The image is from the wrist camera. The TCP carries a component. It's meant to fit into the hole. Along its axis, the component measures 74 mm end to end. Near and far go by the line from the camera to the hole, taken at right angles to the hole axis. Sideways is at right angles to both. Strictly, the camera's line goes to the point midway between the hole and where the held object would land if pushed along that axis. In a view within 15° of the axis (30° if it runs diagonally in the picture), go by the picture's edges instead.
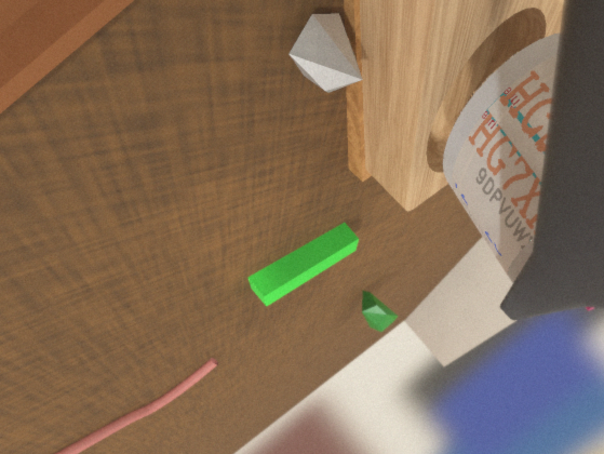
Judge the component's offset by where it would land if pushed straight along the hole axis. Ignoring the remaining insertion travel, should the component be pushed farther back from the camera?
Yes.

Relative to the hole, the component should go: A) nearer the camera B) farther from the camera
B

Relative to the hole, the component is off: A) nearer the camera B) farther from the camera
A

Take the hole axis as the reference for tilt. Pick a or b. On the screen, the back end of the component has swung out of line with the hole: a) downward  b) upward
a

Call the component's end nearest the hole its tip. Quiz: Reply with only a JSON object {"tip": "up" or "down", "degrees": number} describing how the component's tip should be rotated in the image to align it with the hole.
{"tip": "down", "degrees": 8}

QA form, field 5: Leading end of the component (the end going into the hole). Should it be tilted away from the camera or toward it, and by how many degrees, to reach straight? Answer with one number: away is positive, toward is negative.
-14°

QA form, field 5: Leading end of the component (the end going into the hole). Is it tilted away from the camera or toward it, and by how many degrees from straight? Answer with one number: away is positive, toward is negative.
14°

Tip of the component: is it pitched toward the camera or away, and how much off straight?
Away, 14°

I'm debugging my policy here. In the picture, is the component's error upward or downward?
Upward
